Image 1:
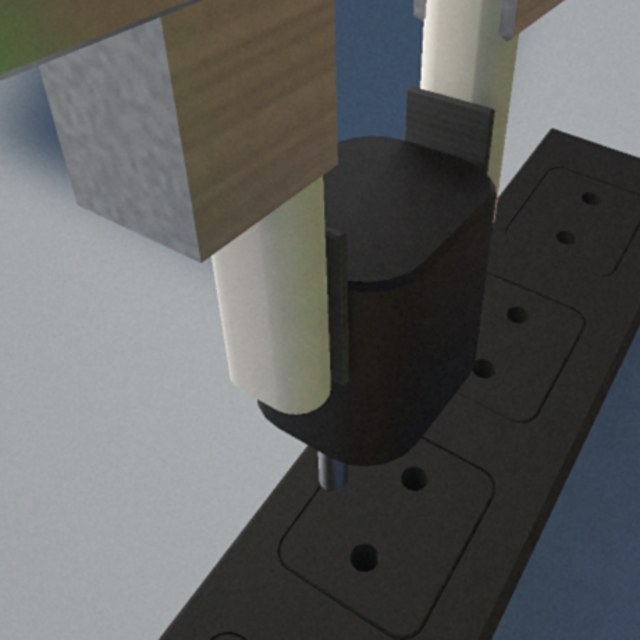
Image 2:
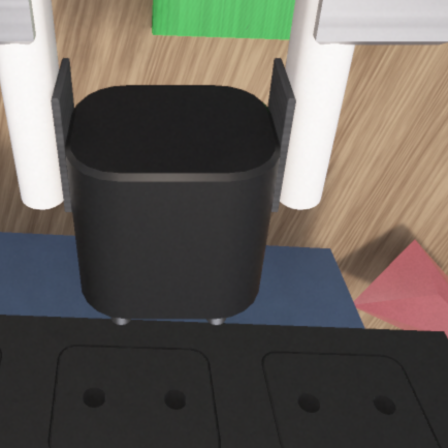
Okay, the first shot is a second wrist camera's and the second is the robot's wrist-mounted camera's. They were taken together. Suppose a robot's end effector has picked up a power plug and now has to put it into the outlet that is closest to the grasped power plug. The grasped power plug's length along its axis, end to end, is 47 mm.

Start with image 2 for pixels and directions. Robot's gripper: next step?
Swing the power plug's tail end 5° to the right and 6° further from the camera, pivoting on its leading end. Roll it 2° anticlockwise, as seen from its tail end. Move the power plug 5 mm to the left and 2 mm further from the camera. Then slide it straight in.
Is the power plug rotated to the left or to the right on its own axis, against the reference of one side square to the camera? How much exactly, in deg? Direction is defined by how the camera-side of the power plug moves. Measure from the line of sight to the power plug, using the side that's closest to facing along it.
Right, 2°
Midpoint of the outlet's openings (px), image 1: (390, 516)
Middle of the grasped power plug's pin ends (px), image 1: (368, 440)
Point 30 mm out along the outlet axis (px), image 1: (397, 432)
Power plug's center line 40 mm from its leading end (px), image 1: (369, 241)
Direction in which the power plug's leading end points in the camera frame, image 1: [0.00, 0.79, 0.61]
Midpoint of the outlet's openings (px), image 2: (135, 398)
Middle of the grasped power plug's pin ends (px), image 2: (168, 317)
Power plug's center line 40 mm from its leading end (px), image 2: (171, 158)
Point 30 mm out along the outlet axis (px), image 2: (147, 307)
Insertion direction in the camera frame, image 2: [-0.10, 0.83, 0.54]
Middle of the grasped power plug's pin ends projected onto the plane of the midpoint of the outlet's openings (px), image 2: (153, 410)
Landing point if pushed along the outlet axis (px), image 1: (365, 526)
